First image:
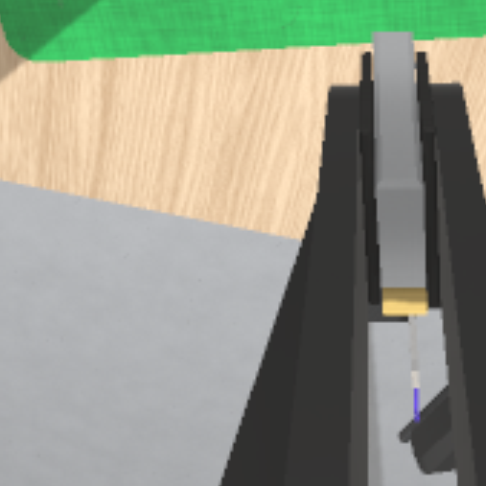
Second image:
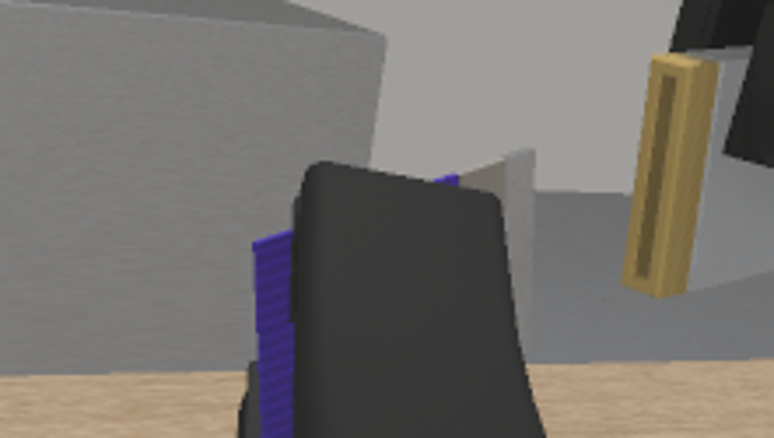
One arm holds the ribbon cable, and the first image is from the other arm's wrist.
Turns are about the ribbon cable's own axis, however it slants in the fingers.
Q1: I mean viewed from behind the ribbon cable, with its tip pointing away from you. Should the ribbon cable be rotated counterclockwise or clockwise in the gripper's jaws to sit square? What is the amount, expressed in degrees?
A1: 22° clockwise

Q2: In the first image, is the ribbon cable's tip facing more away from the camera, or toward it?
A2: Toward

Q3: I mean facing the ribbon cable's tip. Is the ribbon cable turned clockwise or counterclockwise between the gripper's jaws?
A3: Clockwise

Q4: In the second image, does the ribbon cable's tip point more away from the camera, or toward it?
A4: Away
